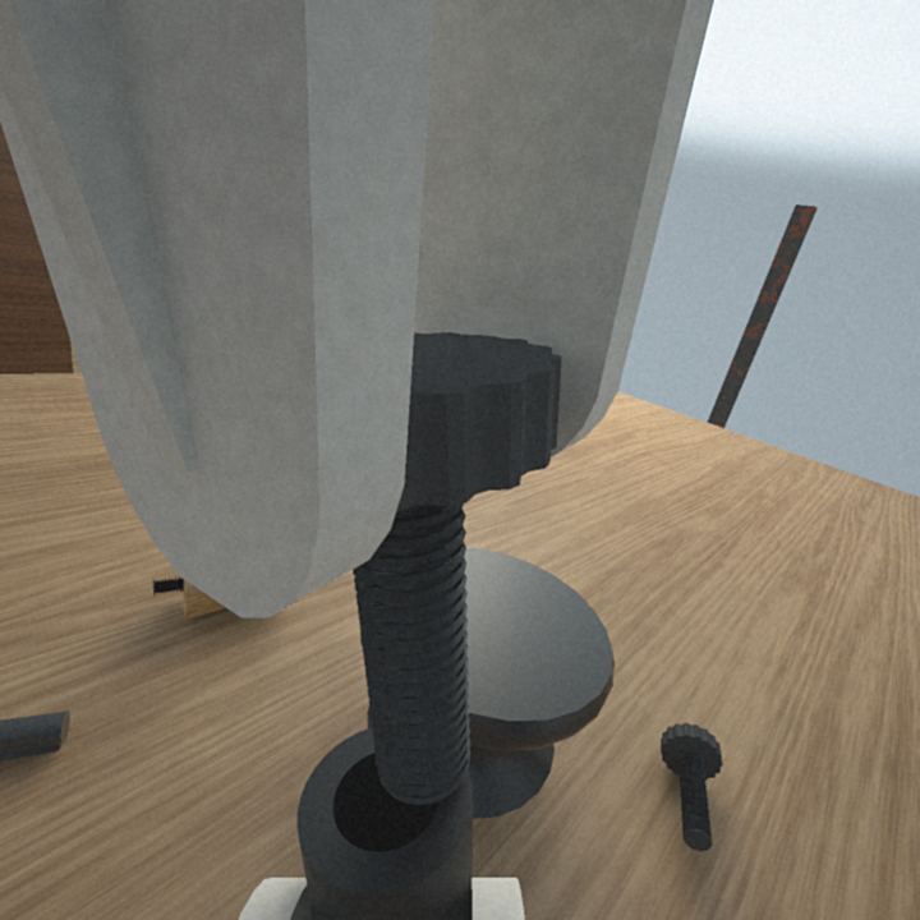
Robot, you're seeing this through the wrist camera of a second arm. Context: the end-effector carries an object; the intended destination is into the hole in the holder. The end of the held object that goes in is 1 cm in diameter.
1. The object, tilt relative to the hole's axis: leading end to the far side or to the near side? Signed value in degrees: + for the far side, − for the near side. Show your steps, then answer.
Leading end at (423, 761)
30 mm back along its center line: (406, 511)
If it were straight, that would be at (413, 505)
The difference has a component of 4.7 px to the near side
At about 5.17 px/mm, that's 4.7 / 5.17 = 0.9 mm
Its back end leans asin(0.9 / 30) = 2° that way, so its leading end points to the far side
Final answer: 2
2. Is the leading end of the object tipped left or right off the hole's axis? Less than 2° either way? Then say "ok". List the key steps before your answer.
Leading end at (423, 761)
30 mm back along its center line: (406, 511)
If it were straight, that would be at (413, 505)
The difference has a component of 7.8 px left
At about 11.94 px/mm, that's 7.8 / 11.94 = 0.7 mm
Its back end leans asin(0.7 / 30) = 1° that way, so its leading end points right
Final answer: ok
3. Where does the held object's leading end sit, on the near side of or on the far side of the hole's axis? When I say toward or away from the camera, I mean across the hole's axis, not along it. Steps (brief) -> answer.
Leading end at (423, 761), hole at (386, 795)
Gap along the axis ≈ 0.3 mm
Pushed straight in, it lands at (424, 763)
Its miss has a component of 26.3 px to the far side
Scale that way ≈ 8.98 px/mm
Offset = 26.3 / 8.98 = 2.9 mm
Final answer: far side
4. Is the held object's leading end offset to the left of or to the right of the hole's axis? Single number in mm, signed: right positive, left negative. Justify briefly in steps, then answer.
Leading end at (423, 761), hole at (386, 795)
Gap along the axis ≈ 0.3 mm
Pushed straight in, it lands at (424, 763)
Its miss has a component of 39.2 px right
Scale that way ≈ 9.83 px/mm
Offset = 39.2 / 9.83 = 4.0 mm
Final answer: 4.0
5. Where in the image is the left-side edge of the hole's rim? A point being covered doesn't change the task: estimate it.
(332, 804)
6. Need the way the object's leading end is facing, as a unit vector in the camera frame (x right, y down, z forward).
[0.02, 0.92, 0.39]
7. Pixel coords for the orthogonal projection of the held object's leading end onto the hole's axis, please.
(386, 793)
